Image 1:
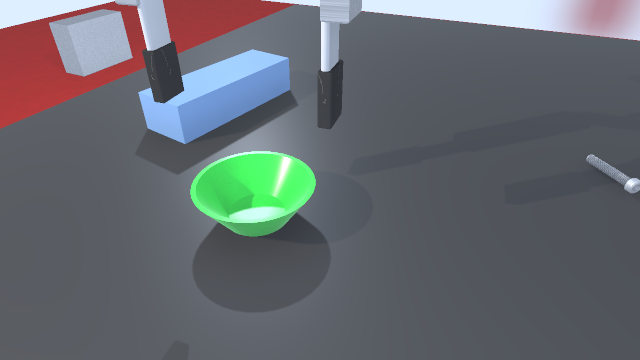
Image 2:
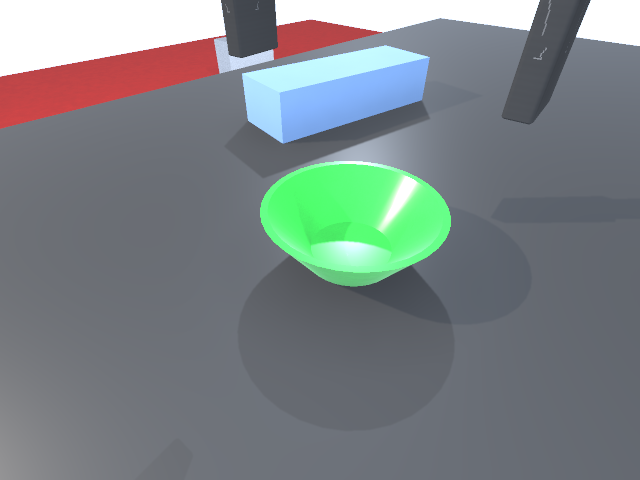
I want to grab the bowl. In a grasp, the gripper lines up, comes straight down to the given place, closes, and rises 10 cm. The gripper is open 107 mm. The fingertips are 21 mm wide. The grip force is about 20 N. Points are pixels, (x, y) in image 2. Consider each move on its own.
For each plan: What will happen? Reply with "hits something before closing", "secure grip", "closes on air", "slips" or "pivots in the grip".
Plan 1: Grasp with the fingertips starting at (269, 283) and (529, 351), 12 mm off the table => hits something before closing
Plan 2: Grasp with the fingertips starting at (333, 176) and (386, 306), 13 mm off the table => secure grip
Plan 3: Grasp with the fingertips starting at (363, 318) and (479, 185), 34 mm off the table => closes on air
